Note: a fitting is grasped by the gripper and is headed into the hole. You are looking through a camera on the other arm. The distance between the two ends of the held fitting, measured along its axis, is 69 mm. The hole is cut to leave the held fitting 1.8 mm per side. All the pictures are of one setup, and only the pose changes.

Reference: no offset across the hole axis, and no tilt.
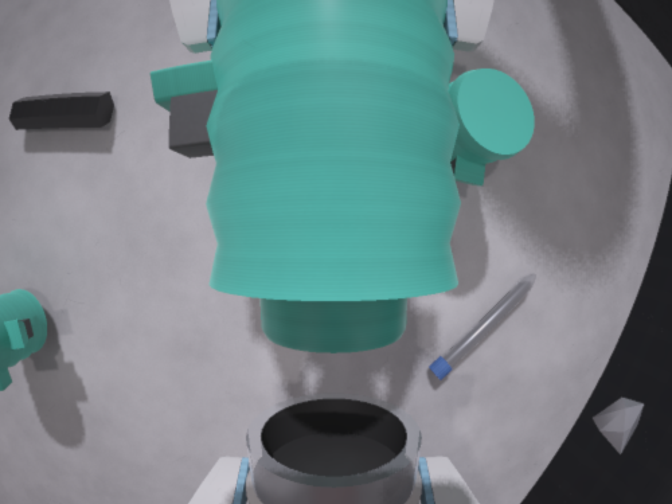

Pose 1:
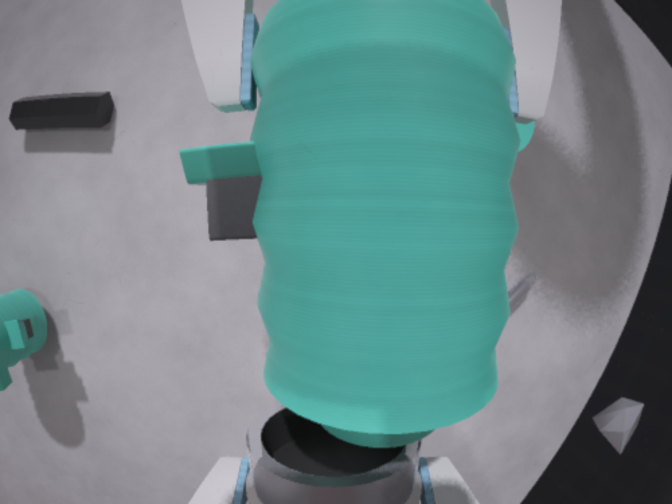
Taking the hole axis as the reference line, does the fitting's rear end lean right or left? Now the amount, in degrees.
0°
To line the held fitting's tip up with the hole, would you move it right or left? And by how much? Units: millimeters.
left, 9.0 mm
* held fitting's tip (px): (379,408)
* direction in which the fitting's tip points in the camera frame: [0.01, 0.95, 0.31]

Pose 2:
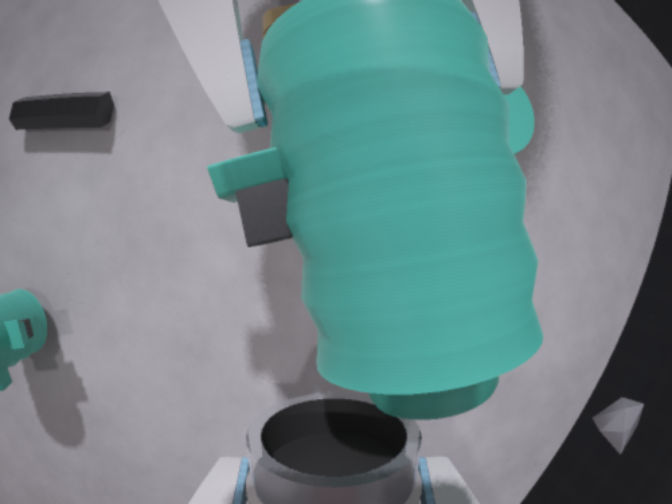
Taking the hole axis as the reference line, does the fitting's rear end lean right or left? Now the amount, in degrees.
left, 11°
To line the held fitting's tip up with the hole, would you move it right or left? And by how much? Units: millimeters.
left, 19.8 mm
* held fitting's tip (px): (434,387)
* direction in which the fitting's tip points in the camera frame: [0.20, 0.96, 0.21]

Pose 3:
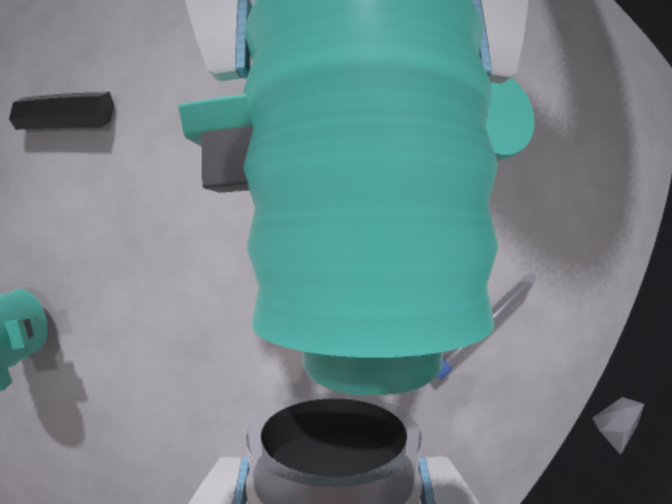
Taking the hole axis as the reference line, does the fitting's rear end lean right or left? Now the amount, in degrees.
left, 1°
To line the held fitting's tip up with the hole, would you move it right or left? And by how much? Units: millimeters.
left, 7.3 mm
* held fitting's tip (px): (372,366)
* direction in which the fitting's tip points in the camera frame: [0.03, 0.97, 0.24]

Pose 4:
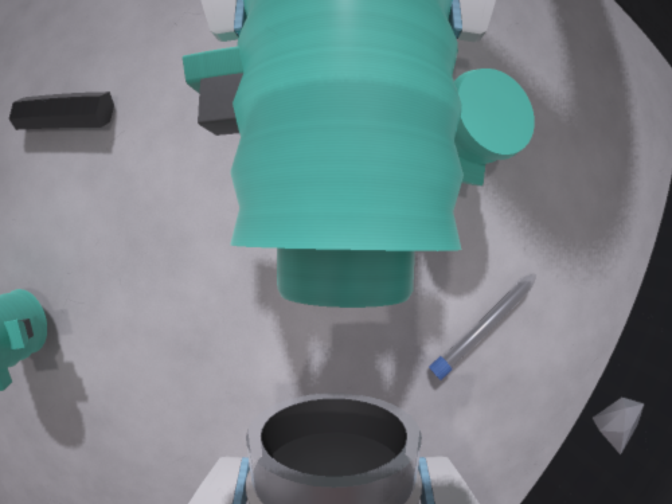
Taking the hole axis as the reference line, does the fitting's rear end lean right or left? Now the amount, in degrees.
right, 1°
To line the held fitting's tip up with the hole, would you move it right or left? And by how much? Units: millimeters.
left, 2.1 mm
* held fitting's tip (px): (345,293)
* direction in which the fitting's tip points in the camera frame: [-0.01, 0.97, 0.23]

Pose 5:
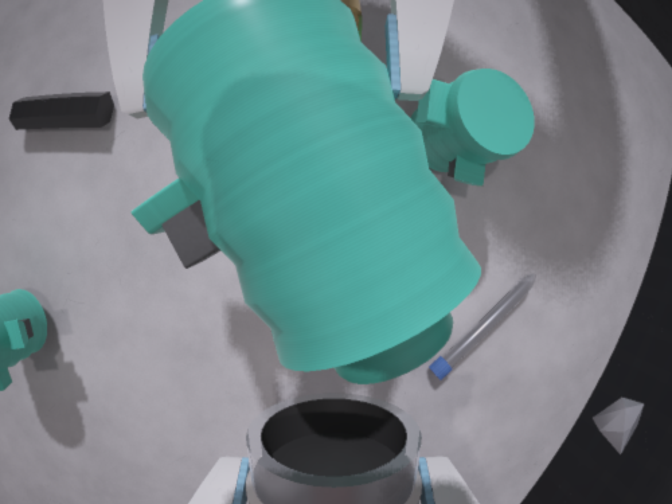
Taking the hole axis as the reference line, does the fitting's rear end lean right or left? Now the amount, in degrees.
left, 26°
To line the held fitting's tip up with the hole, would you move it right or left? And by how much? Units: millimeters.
left, 12.1 mm
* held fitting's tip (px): (395,346)
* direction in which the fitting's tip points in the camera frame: [0.45, 0.85, 0.26]

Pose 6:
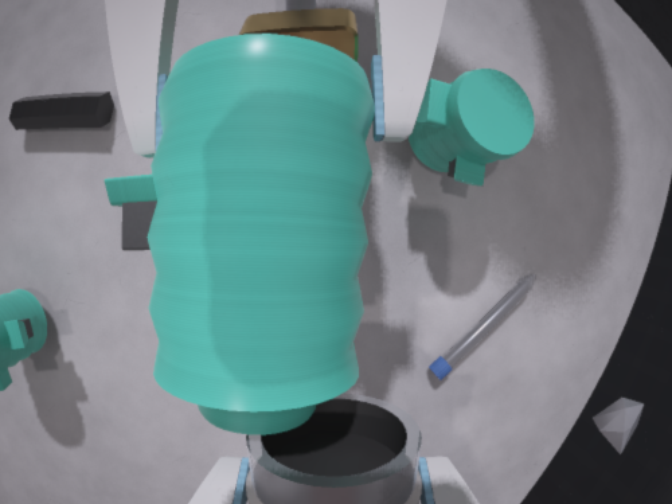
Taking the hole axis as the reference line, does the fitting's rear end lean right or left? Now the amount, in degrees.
right, 3°
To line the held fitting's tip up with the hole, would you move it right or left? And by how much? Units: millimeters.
right, 16.1 mm
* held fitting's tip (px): (256,405)
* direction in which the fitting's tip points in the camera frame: [-0.05, 0.98, 0.21]

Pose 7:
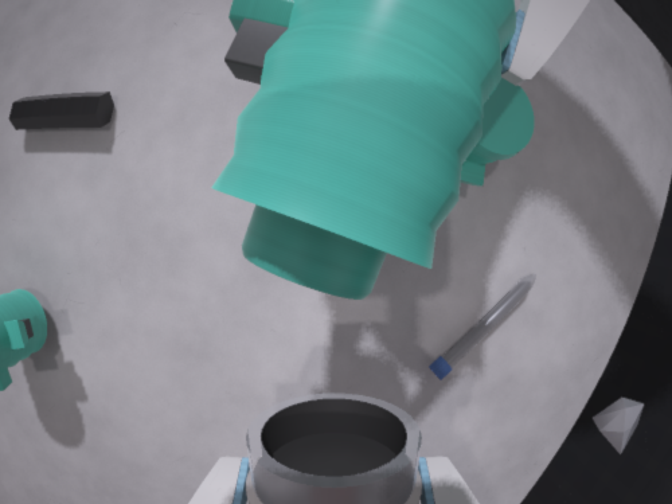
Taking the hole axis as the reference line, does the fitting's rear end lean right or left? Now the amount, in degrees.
right, 21°
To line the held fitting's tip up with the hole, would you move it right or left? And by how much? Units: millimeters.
right, 5.3 mm
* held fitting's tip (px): (304,273)
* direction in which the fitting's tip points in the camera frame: [-0.35, 0.90, 0.24]
